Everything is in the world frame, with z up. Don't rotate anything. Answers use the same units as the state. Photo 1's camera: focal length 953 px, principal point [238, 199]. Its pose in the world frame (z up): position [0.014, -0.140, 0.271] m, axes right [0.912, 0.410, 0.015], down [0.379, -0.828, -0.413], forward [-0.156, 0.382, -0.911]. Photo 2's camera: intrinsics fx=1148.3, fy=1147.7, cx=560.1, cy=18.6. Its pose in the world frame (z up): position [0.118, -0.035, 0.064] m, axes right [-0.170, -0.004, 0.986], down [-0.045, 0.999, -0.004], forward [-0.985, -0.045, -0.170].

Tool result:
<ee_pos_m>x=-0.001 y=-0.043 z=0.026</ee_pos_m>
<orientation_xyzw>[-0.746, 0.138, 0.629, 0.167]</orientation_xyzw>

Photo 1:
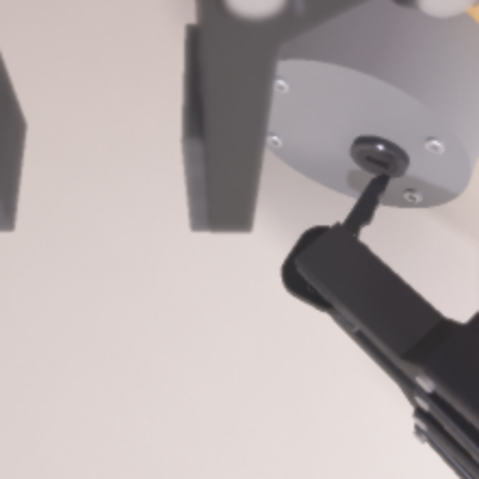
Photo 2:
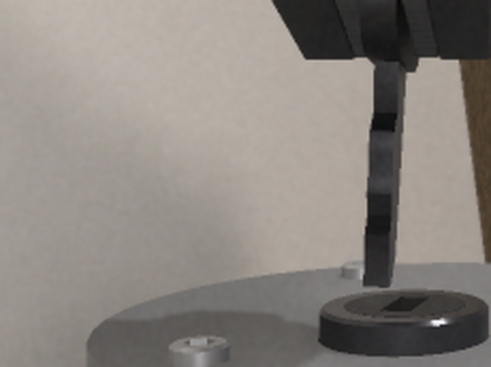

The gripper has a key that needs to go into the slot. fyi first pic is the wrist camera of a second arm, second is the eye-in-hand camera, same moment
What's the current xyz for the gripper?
x=-0.001 y=-0.043 z=0.026
